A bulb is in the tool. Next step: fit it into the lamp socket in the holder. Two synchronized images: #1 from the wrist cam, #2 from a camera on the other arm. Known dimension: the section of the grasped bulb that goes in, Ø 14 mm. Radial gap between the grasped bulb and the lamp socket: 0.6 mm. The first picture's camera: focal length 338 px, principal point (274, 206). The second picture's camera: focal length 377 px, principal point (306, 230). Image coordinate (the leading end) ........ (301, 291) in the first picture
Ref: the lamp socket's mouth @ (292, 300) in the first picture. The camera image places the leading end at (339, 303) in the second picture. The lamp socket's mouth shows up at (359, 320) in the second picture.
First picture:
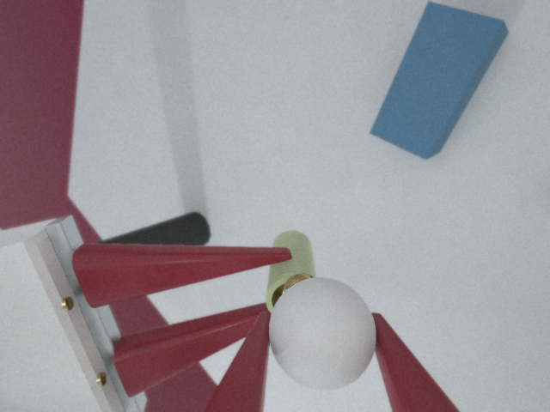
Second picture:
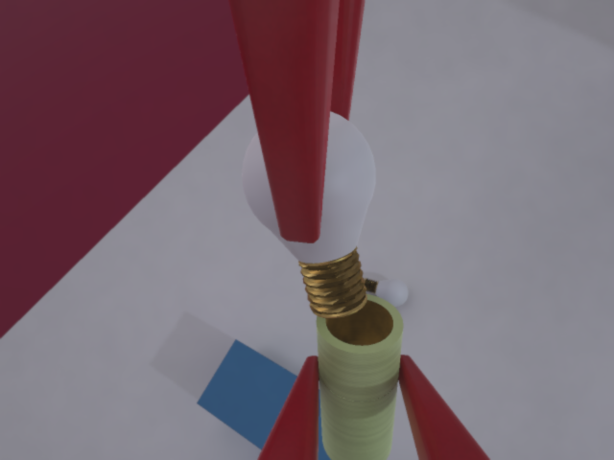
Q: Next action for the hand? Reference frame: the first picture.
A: Swing the bulb's tail end 9° left and 13° away from the camera, pivoting on its leading end. Shift the bulb 3.2 mm left and 4.9 mm away from the camera. Then slide it straight in.
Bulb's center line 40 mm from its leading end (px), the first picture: (330, 348)
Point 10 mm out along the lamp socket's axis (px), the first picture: (292, 317)
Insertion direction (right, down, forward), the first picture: [0.04, -0.31, 0.95]
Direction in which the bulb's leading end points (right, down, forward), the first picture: [-0.10, -0.09, 0.99]
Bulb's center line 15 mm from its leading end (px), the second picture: (325, 245)
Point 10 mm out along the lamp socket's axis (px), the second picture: (359, 285)
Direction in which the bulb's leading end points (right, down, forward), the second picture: [0.23, 0.92, 0.30]
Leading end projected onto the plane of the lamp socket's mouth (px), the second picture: (339, 309)
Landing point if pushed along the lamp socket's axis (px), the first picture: (301, 288)
